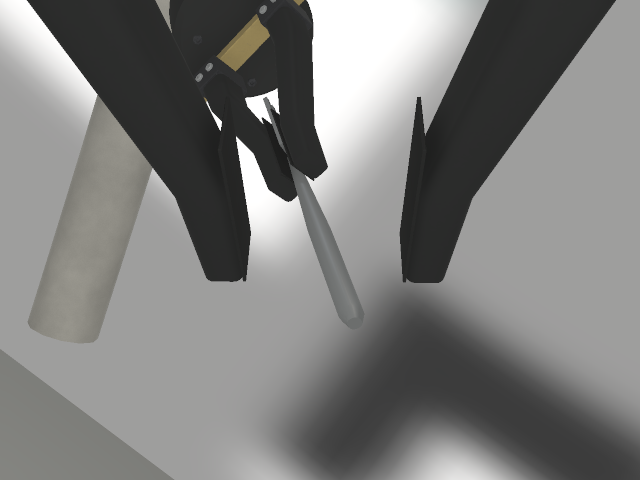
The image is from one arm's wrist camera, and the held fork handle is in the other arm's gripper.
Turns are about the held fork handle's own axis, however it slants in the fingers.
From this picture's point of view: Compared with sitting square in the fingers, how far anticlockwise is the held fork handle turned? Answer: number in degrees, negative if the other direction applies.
-15.1
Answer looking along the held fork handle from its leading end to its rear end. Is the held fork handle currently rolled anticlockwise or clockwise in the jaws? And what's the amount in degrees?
15.1° clockwise
